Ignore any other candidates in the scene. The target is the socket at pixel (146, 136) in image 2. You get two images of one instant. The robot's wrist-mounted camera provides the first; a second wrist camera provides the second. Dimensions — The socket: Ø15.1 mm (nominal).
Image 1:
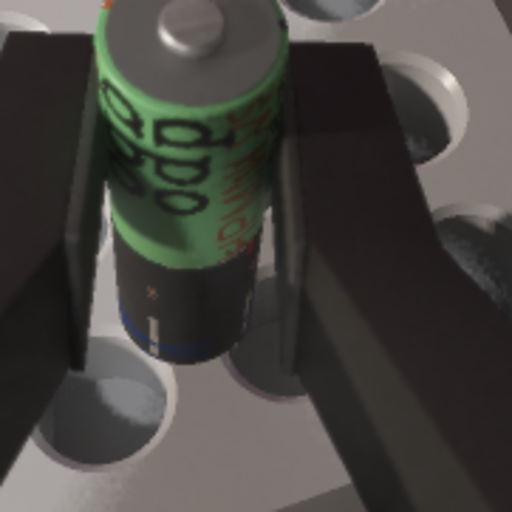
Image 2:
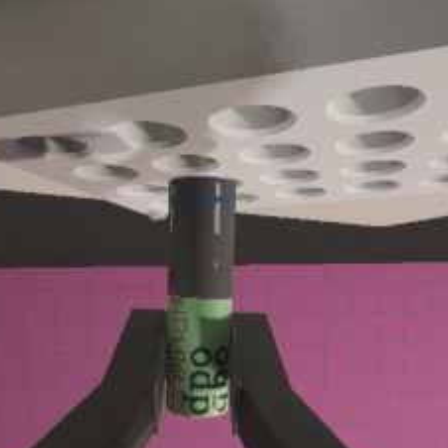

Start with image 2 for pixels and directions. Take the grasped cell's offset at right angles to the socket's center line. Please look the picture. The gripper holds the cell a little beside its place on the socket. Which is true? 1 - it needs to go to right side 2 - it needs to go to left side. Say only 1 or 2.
2

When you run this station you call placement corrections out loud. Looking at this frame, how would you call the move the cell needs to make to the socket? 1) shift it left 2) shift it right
1

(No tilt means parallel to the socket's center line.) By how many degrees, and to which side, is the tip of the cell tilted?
3° to the right

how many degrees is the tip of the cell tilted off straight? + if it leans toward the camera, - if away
+2°
